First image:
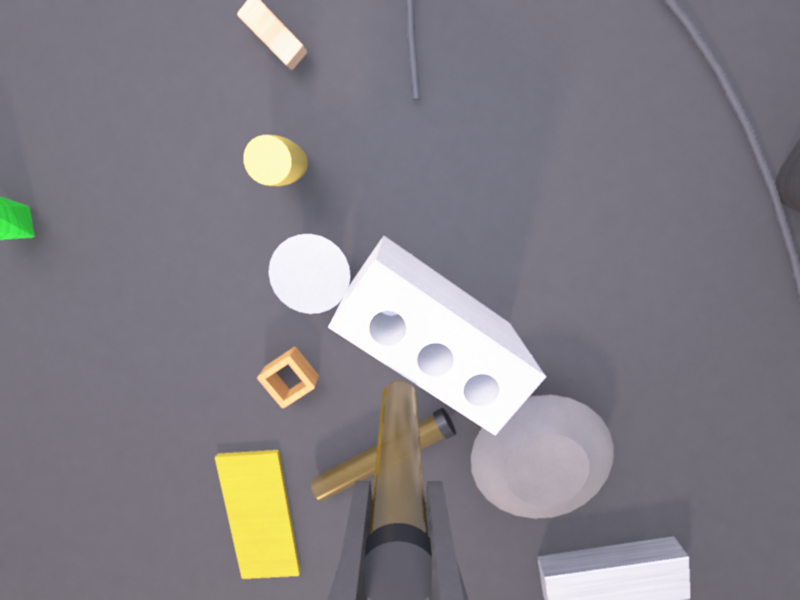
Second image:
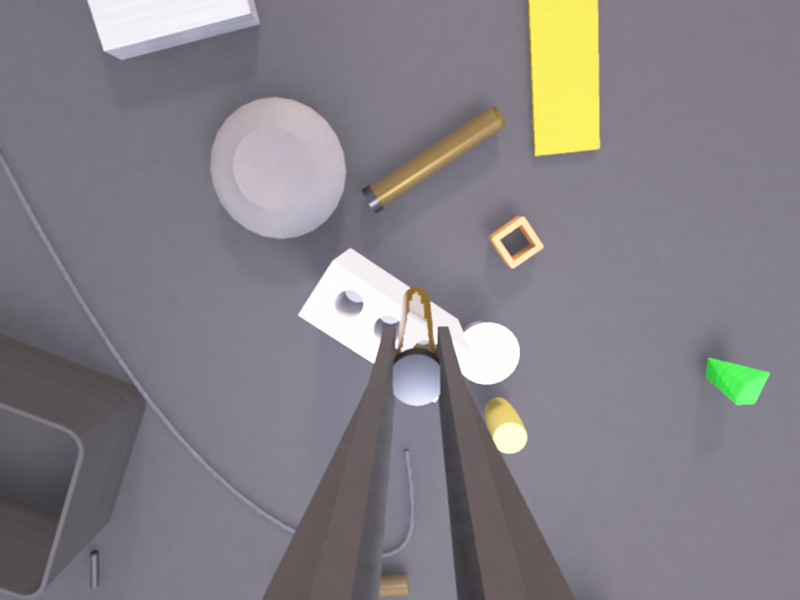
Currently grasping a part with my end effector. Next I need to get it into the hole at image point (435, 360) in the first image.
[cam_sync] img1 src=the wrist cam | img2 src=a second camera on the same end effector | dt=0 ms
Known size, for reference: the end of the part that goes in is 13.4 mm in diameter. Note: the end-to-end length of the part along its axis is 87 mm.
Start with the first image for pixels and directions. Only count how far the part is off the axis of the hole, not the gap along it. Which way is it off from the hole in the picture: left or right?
Left

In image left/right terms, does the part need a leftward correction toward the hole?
No

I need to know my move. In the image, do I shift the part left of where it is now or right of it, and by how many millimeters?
Right of it, 15 mm

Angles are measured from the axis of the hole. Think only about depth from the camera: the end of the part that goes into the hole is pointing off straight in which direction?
Away from the camera

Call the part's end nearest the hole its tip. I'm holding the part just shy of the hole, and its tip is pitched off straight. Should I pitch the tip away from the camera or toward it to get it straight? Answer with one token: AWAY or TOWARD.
TOWARD

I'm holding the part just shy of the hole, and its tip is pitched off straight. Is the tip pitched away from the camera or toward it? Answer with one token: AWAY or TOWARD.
AWAY

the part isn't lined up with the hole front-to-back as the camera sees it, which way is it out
back, away from the camera
